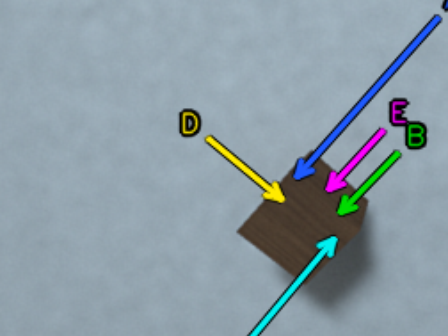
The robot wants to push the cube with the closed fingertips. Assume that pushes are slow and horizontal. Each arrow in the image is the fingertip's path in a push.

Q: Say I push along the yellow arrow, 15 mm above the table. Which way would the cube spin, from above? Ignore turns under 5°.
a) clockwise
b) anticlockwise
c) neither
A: c
